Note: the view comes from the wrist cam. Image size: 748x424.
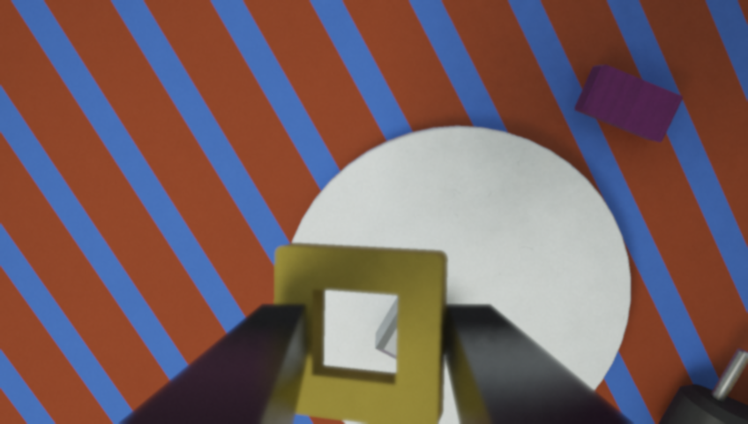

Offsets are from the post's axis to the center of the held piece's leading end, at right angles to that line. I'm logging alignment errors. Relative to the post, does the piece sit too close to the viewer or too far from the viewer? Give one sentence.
It sits too close to the viewer.

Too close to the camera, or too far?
Too close.

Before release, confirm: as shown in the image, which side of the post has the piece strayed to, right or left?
Left

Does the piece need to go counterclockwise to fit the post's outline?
No

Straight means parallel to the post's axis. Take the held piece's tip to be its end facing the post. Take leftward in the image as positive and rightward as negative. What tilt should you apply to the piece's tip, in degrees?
15°

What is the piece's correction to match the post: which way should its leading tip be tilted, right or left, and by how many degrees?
Left, 15 degrees

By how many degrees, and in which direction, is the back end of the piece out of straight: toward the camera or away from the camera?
10°, toward the camera

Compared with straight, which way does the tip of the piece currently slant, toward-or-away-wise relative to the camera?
Away from the camera
